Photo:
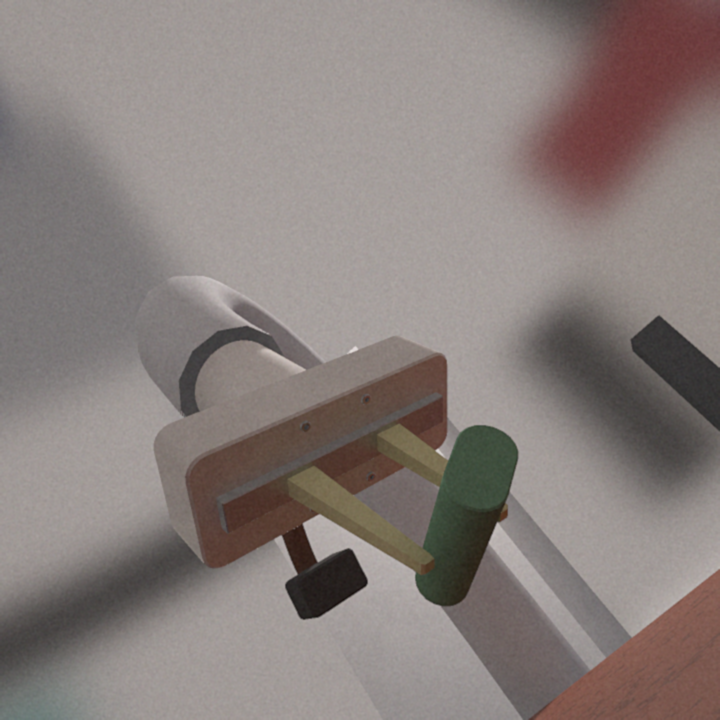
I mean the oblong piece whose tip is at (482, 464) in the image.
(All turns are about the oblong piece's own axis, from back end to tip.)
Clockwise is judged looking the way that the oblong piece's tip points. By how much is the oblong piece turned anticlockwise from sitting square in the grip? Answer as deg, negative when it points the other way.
-31
